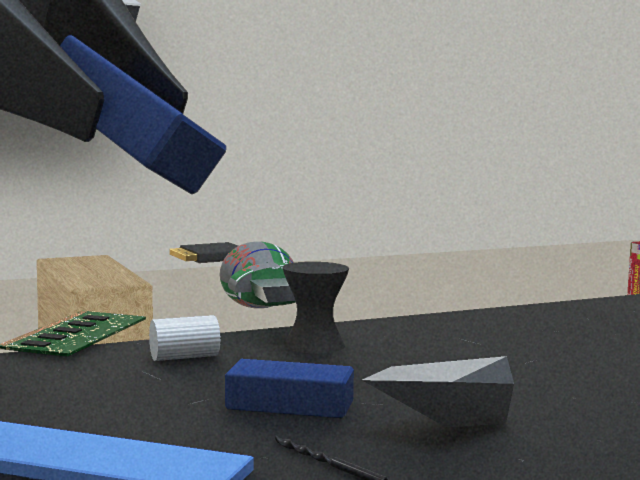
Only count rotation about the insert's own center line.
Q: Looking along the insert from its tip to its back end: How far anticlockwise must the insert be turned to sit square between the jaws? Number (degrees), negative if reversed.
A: 26.2
